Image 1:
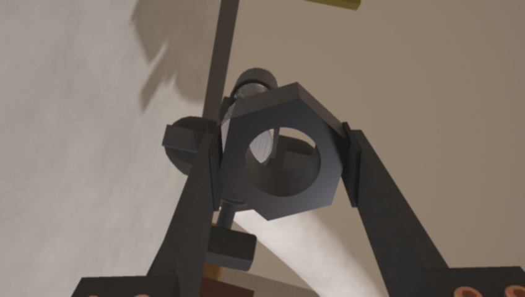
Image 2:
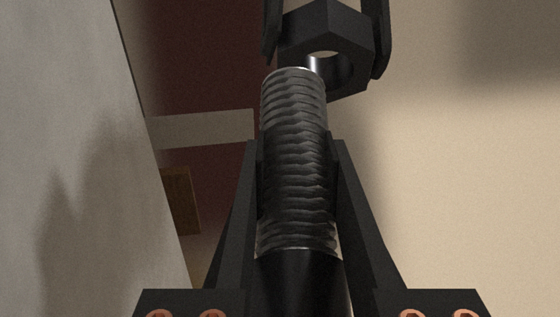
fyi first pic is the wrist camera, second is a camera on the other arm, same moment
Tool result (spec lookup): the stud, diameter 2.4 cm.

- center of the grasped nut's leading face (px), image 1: [282, 139]
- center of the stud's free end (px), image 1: [244, 142]
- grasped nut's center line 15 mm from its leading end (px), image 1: [282, 156]
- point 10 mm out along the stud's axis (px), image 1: [242, 150]
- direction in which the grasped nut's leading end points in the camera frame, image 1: [0.03, -0.39, 0.92]
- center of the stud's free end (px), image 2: [292, 88]
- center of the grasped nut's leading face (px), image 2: [323, 72]
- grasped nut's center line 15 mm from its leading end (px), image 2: [322, 46]
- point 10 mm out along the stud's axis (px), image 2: [292, 69]
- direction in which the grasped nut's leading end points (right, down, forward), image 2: [-0.01, 0.85, -0.53]
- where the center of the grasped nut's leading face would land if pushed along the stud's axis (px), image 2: [326, 108]
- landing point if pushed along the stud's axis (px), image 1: [281, 124]
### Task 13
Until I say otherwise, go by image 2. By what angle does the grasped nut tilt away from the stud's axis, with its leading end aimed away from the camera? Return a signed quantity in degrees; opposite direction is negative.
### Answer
+3
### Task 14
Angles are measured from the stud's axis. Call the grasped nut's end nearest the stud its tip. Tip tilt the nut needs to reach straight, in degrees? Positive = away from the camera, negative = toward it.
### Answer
-3°
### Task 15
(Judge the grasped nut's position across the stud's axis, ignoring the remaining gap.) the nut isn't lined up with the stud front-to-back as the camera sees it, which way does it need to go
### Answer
forward, toward the camera
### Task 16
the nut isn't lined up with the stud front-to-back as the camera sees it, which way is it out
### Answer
back, away from the camera
